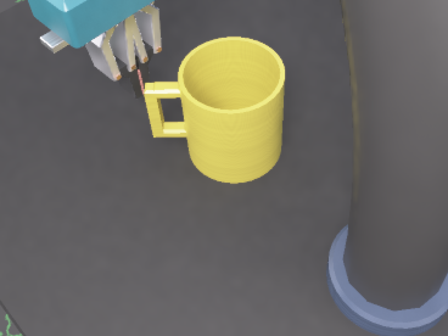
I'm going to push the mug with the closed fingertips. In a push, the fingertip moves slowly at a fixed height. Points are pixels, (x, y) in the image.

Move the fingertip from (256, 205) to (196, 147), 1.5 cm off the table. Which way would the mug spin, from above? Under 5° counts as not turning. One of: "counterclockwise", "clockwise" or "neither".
clockwise
